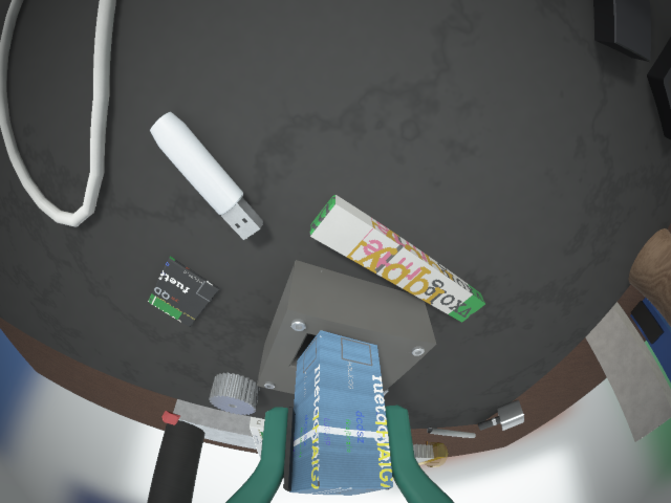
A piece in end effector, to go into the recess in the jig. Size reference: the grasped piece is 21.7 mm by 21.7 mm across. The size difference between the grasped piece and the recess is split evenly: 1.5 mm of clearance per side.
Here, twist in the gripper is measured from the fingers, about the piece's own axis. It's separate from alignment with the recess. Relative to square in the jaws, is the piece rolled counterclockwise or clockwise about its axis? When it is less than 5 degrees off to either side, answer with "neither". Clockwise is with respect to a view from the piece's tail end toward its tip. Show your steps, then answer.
Across its tip, its midline runs from (308, 346) to (361, 359)
Square in the fingers, that would run from (305, 353) to (365, 352)
So it's rolled about 26° clockwise
Answer: clockwise
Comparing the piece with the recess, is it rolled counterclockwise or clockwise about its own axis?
clockwise
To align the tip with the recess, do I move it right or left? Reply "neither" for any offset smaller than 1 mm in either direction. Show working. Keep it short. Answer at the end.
Tip at (335, 353), recess at (328, 358)
Gap along the axis ≈ 3.5 mm
Pushed straight in, it lands at (335, 345)
Its miss has a component of 7.0 px right
Scale that way ≈ 2.62 px/mm
Offset = 7.0 / 2.62 = 2.7 mm
Answer: left
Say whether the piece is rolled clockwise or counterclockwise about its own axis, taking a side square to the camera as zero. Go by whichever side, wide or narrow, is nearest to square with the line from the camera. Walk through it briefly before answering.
Across its tip, its midline runs from (308, 346) to (361, 359)
Square to the camera, that would run from (305, 353) to (365, 352)
So it's rolled about 27° clockwise
Answer: clockwise
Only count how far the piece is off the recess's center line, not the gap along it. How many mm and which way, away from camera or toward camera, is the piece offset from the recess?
9.3 mm toward the camera.
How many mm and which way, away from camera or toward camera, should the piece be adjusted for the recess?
9.3 mm away from the camera.
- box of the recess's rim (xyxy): [290, 334, 370, 377]
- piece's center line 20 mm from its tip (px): (336, 403)
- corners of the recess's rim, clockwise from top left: (308, 334), (370, 348), (345, 377), (290, 366)
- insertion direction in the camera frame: [0.00, -0.60, 0.80]
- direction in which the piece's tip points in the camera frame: [-0.01, -0.60, 0.80]
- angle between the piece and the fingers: 0 degrees
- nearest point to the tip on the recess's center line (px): (328, 366)
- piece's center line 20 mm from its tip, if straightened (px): (335, 403)
